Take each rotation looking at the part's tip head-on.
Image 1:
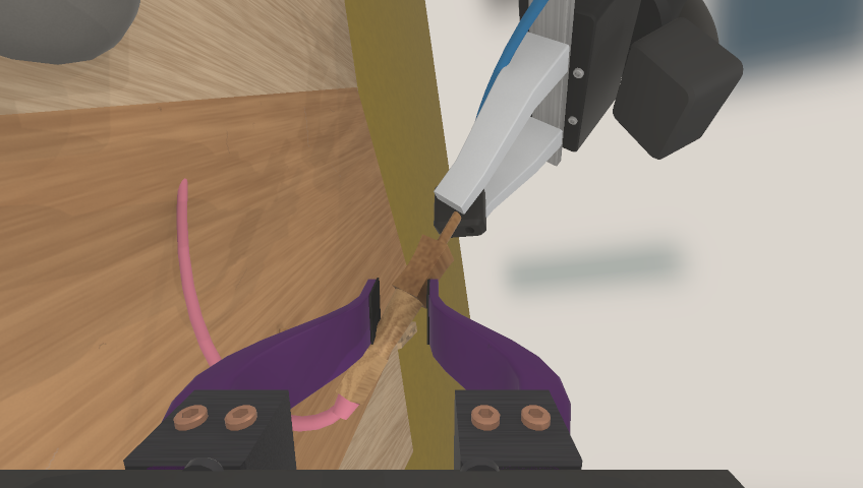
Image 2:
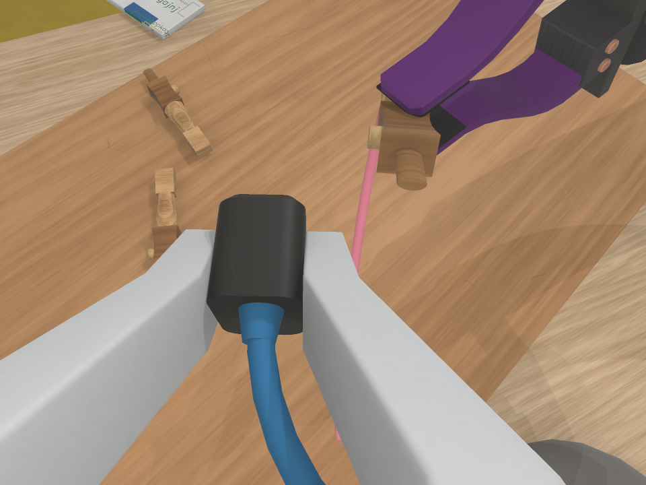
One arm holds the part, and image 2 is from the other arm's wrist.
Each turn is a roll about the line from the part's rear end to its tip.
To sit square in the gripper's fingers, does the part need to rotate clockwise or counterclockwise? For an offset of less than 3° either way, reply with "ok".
counterclockwise
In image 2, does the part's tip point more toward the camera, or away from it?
toward
